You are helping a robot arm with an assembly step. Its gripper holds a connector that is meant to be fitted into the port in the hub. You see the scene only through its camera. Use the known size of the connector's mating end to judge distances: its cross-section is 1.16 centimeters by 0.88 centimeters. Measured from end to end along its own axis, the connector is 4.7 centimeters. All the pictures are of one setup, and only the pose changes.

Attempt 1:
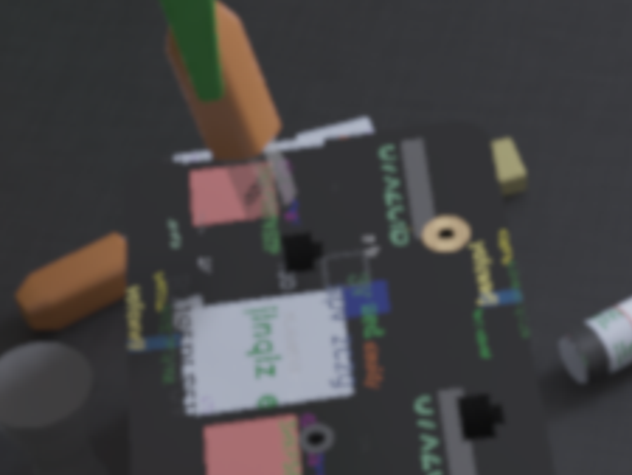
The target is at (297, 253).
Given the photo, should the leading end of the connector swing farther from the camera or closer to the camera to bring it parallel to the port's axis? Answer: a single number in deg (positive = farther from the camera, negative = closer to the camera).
15
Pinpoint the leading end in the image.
(270, 201)
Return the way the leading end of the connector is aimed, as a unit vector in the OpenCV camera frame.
[0.26, 0.75, 0.60]
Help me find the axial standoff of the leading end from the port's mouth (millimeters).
16.8 mm

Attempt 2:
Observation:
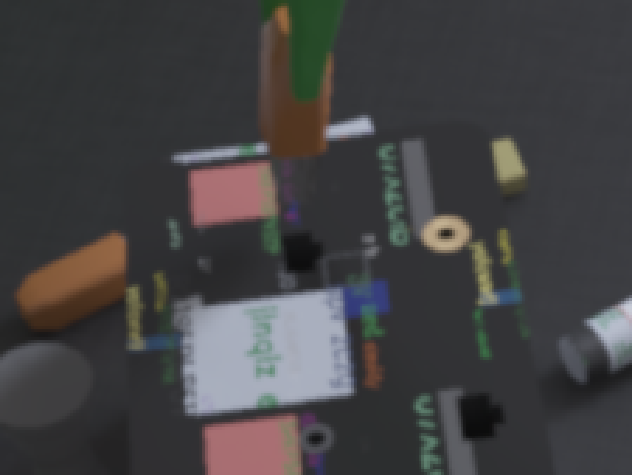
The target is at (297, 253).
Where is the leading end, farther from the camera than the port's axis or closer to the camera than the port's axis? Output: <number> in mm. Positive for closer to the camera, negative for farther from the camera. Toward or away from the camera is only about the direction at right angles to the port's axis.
-9.0
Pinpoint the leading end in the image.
(289, 187)
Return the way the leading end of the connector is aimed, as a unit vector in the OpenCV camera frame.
[-0.13, 0.63, 0.77]
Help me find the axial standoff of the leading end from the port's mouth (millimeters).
11.7 mm

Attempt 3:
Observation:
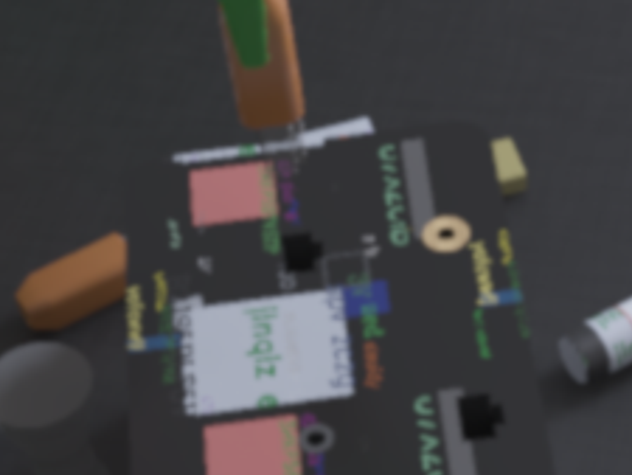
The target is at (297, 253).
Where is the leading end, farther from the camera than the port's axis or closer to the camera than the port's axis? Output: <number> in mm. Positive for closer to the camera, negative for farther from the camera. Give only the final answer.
0.0
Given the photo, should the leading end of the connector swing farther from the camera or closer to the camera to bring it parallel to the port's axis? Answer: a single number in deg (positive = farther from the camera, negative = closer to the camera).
0
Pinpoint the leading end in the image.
(280, 158)
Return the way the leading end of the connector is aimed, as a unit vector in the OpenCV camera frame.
[0.04, 0.62, 0.78]
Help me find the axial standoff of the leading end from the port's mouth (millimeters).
29.0 mm

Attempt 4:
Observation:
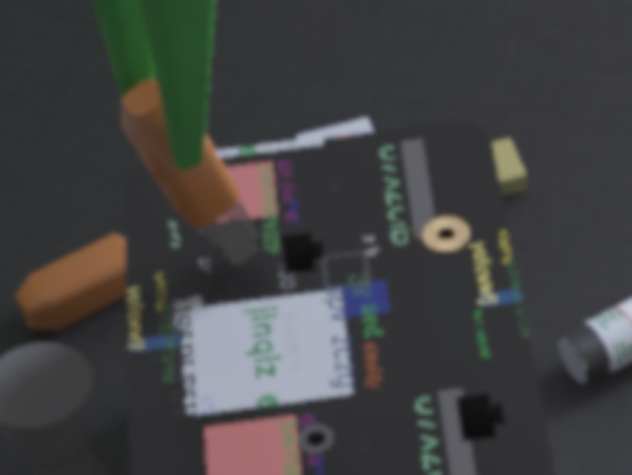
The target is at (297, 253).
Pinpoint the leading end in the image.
(235, 246)
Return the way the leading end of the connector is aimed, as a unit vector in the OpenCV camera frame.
[0.28, 0.56, 0.78]
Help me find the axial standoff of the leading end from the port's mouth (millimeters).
5.3 mm

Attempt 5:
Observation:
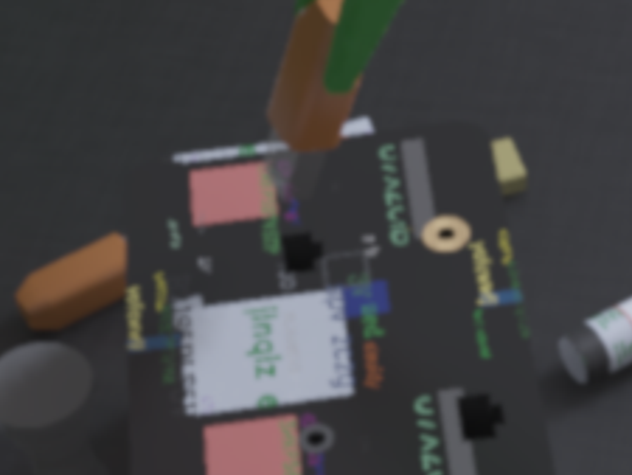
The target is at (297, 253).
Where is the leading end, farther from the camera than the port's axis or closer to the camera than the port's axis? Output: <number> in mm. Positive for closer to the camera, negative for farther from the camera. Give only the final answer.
-0.2
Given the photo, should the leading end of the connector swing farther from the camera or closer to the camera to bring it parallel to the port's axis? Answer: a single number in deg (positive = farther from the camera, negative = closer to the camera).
0
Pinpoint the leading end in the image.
(285, 182)
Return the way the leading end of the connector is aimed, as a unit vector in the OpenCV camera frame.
[-0.32, 0.65, 0.69]
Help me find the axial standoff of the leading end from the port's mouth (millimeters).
21.7 mm
